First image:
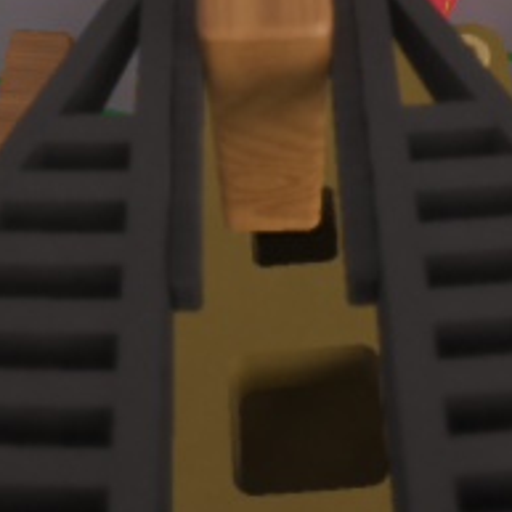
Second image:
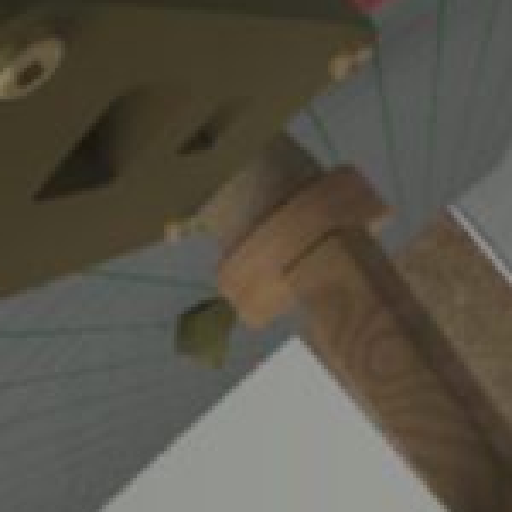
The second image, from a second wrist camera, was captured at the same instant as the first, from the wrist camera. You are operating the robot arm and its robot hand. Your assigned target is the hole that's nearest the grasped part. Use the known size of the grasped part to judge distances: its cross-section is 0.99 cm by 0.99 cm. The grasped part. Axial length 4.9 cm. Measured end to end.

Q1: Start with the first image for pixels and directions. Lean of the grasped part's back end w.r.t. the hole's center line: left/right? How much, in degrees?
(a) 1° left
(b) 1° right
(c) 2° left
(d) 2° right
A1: d
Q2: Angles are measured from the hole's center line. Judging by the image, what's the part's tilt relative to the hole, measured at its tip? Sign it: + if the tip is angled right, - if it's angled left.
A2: -2°
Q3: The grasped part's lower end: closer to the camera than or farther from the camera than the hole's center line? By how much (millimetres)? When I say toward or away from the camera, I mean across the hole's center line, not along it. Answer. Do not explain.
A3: Closer, 4.0 mm
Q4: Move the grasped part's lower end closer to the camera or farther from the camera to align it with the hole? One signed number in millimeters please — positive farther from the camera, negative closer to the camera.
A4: +4.0
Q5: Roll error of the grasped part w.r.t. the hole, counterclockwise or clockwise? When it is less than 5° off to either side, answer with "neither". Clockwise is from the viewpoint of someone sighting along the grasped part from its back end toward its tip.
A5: neither
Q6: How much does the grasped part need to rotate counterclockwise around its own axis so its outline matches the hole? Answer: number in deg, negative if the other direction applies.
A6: +2
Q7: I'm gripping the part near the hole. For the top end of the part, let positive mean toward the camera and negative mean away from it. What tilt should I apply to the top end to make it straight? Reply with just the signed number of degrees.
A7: -4
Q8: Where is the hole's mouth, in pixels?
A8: (292, 224)
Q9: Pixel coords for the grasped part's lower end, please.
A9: (270, 188)
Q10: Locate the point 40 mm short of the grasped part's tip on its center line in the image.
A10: (264, 26)
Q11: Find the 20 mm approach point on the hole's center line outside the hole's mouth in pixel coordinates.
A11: (283, 156)
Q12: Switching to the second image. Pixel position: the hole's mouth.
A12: (219, 125)
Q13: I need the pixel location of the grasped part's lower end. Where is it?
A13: (320, 246)
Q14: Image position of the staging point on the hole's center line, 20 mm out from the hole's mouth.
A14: (317, 242)
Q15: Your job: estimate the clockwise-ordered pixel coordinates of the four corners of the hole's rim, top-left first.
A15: (228, 99), (262, 96), (211, 148), (174, 155)
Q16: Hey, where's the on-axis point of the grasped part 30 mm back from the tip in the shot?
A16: (465, 447)
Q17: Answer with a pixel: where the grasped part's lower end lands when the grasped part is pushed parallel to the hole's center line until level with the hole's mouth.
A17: (213, 118)
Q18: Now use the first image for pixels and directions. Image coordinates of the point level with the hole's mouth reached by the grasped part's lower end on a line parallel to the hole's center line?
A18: (281, 256)
